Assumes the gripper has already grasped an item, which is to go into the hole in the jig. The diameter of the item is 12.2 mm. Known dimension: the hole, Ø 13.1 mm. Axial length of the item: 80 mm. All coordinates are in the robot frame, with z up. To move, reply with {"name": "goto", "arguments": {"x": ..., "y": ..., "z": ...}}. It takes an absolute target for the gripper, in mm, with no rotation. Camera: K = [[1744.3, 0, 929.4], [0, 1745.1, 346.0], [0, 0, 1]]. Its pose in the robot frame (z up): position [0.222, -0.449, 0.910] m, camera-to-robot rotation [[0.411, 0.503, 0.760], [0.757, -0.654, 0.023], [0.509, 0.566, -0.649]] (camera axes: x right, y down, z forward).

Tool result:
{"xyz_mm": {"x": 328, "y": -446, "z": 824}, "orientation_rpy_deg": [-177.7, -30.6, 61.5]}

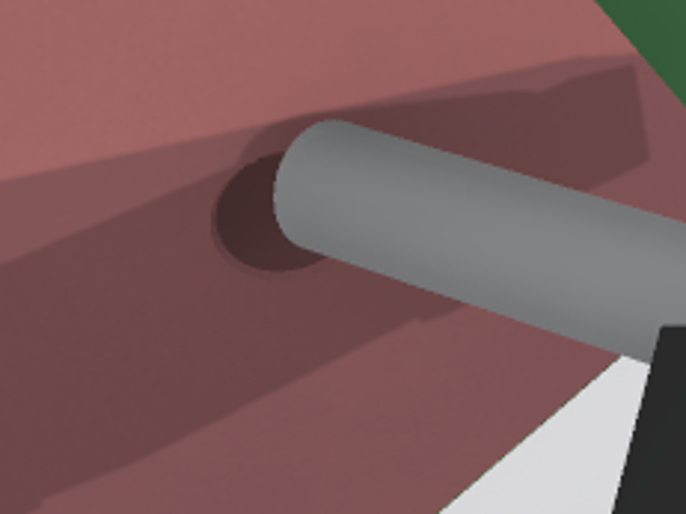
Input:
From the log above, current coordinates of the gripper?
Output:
{"x": 328, "y": -446, "z": 824}
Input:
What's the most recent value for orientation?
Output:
[-177.7, -30.6, 61.5]
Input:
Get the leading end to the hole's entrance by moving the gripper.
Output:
{"name": "goto", "arguments": {"x": 330, "y": -451, "z": 821}}
